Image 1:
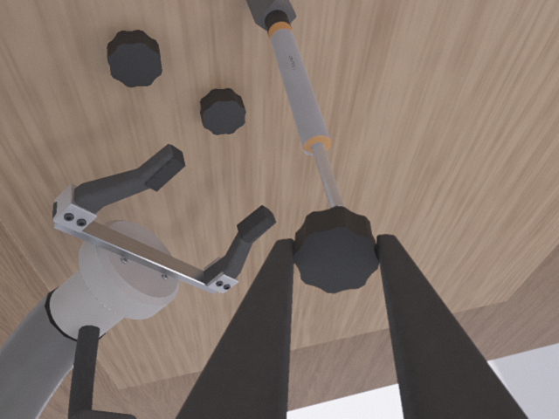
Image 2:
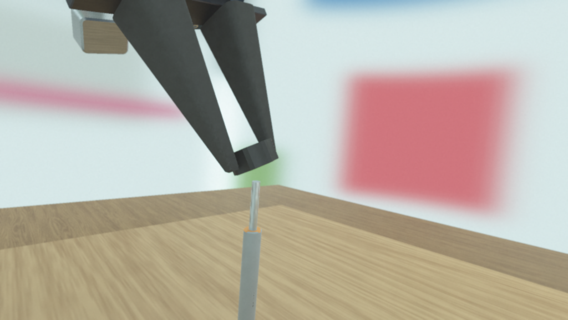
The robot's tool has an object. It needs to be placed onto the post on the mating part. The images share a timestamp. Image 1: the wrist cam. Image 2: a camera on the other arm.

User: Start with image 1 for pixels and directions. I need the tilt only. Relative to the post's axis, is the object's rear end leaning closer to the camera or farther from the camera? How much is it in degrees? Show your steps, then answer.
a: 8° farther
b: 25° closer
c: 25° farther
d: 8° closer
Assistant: If it were straight, the object would be seen about 62° from end-on
It's seen about 37° from end-on
Its rear end leans 62 - 37 = 25° closer to the camera, so its leading end points farther from the camera
Answer: b

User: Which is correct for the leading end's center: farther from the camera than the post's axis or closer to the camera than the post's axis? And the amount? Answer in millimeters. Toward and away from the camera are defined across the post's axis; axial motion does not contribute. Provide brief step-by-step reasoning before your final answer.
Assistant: Image 1: leading end at [334, 239], post at [337, 209]
Image 2: leading end at [256, 166], post at [256, 181]
Let g be the gap along the axis, d the offset away from image 1's camera, and s the offset to the right in image 1
s ≈ -4.6 mm
In image 1 it looks 10.3 mm out along the axis: 0.85 g + 0.52 d + 0.01 s = 10.3
In image 2 it looks -0.3 mm across the axis (right is positive): 0.85 d + 0.52 s = -0.3
Solving: g = 10.7 mm, d = 2.5 mm
Answer: 2.5 mm farther

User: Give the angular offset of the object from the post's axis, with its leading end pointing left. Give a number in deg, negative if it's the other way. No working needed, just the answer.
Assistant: -8

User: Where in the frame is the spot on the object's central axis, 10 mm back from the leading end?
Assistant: [335, 255]

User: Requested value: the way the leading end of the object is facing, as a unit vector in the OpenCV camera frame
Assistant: [0.07, -0.54, 0.84]

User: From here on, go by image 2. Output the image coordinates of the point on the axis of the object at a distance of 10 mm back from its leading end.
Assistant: [250, 152]

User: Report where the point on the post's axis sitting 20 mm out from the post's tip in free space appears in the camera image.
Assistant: [258, 151]

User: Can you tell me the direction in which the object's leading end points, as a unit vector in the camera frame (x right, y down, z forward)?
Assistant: [0.37, 0.93, 0.06]

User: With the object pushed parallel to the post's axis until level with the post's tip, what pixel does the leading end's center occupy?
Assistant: [255, 183]

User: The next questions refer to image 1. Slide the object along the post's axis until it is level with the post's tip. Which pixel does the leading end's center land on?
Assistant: [327, 216]

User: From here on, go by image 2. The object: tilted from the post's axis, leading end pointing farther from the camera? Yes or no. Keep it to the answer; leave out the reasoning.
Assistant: no

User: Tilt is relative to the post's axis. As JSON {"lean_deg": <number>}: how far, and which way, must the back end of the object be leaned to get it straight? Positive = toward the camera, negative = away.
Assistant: {"lean_deg": 7}
